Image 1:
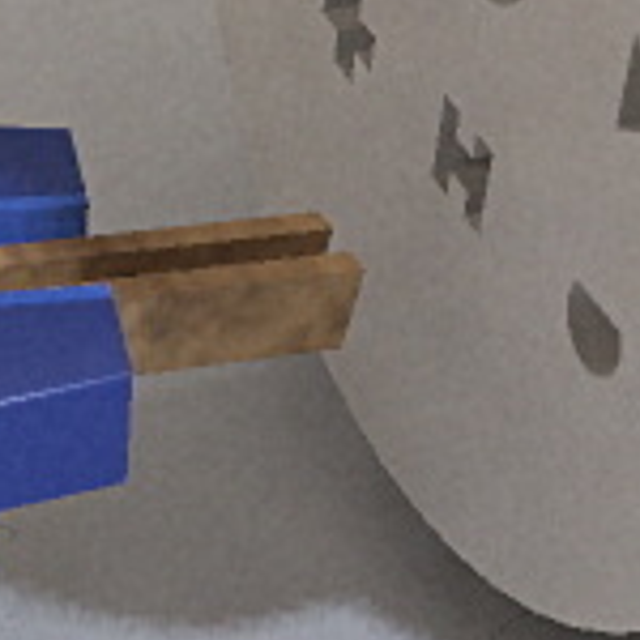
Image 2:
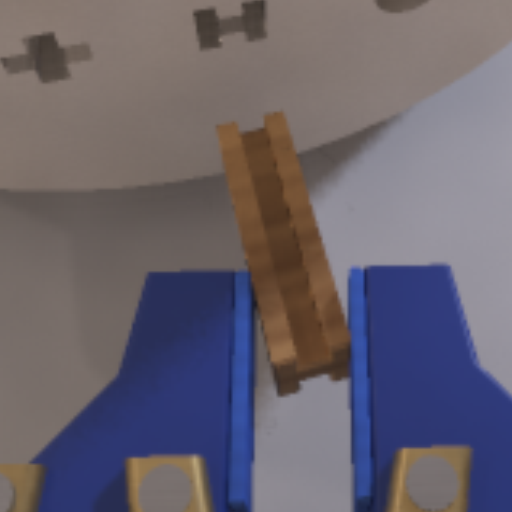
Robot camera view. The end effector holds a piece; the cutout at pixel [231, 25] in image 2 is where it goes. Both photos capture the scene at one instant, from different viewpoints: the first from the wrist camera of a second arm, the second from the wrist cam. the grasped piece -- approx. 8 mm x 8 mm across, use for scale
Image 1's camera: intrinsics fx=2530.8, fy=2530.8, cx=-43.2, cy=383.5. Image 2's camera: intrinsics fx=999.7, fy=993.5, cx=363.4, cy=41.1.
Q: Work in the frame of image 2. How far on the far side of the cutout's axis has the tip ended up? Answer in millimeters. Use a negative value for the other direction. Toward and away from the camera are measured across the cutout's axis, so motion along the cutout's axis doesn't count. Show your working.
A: Image 2: tip at (252, 136), cutout at (231, 25)
Image 1: tip at (333, 279), cutout at (461, 165)
Let g be the gap along the axis, d the offset away from image 2's camera, and s the offset to the right in image 2
s ≈ -0.4 mm
In image 2 it looks 13.6 mm out along the axis: 0.82 g + 0.57 d = 13.6
In image 1 it looks 6.9 mm across the axis (down is positive): 0.78 d + 0.62 s = 6.9
Solving: g = 10.2 mm, d = 9.2 mm
So: 9.2
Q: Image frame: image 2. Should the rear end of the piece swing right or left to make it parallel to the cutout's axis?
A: Left
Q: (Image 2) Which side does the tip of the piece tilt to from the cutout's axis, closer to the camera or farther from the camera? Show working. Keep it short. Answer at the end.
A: If it were straight, the piece would be seen about 62° from end-on
It's seen about 53° from end-on
Its rear end leans 62 - 53 = 9° closer to the camera, so its tip points farther from the camera
So: Farther
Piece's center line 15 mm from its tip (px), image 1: (168, 299)
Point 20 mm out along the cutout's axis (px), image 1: (230, 214)
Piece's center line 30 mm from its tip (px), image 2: (313, 367)
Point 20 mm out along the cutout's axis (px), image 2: (263, 174)
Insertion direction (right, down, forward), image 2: [-0.24, -0.81, 0.53]
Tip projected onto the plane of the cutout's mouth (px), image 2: (237, 66)
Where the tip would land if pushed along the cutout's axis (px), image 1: (447, 253)
